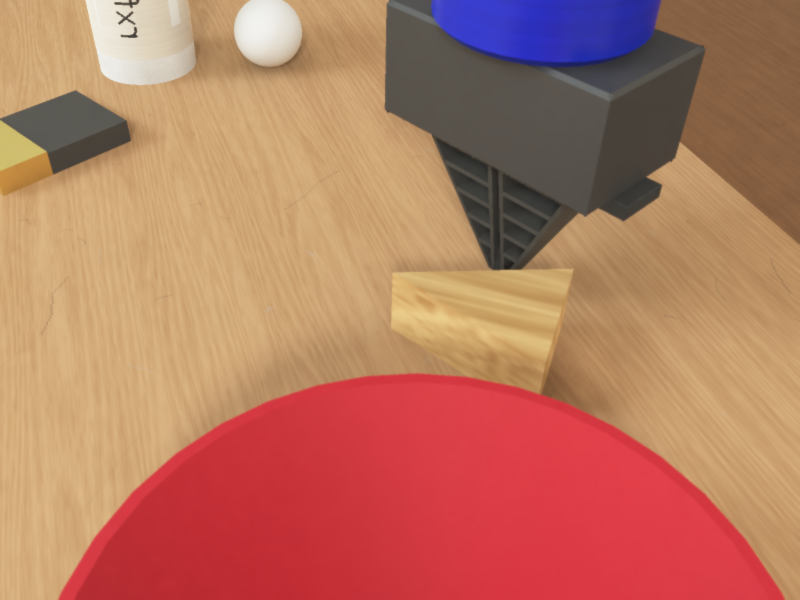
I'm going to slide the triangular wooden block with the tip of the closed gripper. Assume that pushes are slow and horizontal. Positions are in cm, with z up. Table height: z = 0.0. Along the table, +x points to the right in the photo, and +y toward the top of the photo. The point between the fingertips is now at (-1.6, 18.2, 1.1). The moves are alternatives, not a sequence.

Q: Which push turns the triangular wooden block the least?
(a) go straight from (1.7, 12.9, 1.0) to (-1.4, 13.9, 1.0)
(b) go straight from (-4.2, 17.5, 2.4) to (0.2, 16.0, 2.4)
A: (a)

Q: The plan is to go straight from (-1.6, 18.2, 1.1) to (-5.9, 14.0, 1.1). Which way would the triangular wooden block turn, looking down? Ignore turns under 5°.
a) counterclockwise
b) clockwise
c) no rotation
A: a

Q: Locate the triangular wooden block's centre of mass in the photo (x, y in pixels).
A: (498, 327)

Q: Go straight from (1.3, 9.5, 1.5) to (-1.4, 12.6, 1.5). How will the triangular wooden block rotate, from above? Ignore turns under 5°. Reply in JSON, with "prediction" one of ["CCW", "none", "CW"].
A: {"prediction": "CW"}

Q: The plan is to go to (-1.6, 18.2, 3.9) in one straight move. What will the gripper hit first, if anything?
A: Nothing

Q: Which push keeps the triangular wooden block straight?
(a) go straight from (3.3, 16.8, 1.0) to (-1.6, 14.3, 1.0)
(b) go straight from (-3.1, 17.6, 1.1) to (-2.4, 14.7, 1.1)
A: (b)

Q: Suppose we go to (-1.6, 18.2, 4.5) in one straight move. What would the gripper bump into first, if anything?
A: Nothing

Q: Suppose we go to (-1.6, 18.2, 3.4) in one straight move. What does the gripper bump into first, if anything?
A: Nothing

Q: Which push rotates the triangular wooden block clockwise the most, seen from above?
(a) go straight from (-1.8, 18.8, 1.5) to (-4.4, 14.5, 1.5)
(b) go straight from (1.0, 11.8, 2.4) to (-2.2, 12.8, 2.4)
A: (b)
